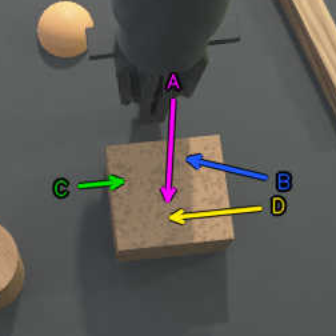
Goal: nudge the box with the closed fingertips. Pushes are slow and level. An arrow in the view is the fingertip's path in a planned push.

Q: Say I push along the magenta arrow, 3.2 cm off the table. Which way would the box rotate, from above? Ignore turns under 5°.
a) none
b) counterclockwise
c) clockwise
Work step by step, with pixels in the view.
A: The push goes from [173, 100] to [167, 199].
In the view, it goes mostly down.
The center of mass is at [167, 199]. Projected to the push's height, it's at [168, 194].
The push's line passes through the center of mass.
Pushing down, through the center of mass, slides it with almost no turn.
Answer: a
